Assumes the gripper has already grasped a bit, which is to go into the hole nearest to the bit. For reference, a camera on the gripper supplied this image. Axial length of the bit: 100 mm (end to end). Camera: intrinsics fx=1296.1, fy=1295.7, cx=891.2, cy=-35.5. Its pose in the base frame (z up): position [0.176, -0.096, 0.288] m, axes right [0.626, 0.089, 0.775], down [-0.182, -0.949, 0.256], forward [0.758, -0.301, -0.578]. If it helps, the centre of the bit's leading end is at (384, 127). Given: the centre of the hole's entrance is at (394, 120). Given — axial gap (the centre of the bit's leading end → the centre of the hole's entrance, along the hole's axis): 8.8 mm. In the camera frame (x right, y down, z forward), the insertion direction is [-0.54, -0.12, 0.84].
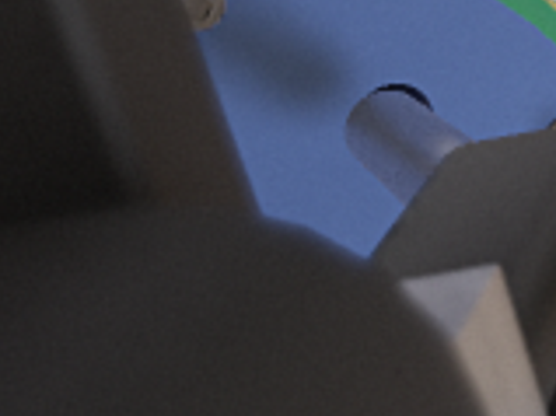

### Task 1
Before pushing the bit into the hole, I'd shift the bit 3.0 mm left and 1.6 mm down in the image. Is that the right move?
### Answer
Not yet. That move goes the wrong way. Move the bit 3.0 mm right and 1.6 mm down in the image. Then push it straight in.
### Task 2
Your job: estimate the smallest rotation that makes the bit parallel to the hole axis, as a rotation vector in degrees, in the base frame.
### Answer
[1, -2, 1]
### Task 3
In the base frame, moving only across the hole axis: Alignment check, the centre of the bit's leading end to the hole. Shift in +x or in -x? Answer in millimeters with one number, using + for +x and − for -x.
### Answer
2.7
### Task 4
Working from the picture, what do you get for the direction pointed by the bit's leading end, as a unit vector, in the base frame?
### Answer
[0.29, -0.21, -0.93]
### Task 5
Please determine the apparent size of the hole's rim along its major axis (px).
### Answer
81 px
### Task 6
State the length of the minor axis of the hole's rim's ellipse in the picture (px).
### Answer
72 px
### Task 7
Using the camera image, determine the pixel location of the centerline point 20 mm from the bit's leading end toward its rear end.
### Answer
(426, 161)
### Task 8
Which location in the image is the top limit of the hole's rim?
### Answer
(392, 83)
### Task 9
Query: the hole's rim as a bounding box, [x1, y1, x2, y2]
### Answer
[354, 83, 433, 158]
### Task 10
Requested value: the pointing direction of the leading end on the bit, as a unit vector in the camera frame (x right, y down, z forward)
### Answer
[-0.56, -0.09, 0.82]
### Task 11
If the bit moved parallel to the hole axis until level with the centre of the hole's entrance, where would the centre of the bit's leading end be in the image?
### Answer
(370, 112)
